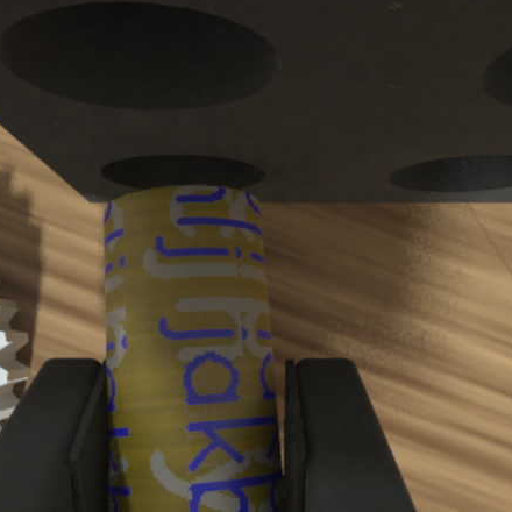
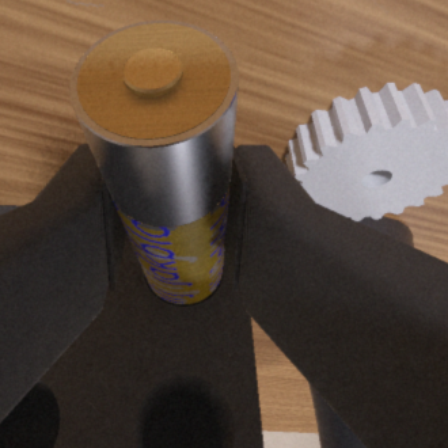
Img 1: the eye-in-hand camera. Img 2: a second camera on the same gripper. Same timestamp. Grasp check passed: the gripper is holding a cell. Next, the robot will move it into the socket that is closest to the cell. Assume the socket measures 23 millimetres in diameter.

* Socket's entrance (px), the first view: (183, 175)
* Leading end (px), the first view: (182, 207)
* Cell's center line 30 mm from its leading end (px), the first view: (194, 440)
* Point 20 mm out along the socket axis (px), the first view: (181, 320)
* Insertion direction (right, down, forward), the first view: [0.00, -0.98, 0.19]
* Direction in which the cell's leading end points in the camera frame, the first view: [-0.08, -0.95, 0.30]
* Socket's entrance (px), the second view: (183, 267)
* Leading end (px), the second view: (183, 266)
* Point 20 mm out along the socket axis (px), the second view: (185, 232)
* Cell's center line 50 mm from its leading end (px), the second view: (167, 165)
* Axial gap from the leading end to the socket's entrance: 4.9 mm
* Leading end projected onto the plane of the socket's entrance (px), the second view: (183, 273)
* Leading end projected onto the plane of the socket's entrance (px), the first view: (183, 172)
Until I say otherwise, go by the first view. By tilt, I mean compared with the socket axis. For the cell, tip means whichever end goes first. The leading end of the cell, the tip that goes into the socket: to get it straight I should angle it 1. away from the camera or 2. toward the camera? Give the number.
2
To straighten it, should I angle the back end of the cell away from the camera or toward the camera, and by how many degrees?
Away from the camera, 6 degrees
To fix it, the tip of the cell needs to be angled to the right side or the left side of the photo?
It needs to be angled to the right side.
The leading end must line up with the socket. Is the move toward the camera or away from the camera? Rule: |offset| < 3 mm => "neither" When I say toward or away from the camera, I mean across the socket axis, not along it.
neither
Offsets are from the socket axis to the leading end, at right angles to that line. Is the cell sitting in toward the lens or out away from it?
in
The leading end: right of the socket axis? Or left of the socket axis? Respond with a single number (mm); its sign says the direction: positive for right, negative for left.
-0.1
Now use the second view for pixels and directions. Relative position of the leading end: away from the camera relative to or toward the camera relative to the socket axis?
Toward
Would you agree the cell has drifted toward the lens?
Yes
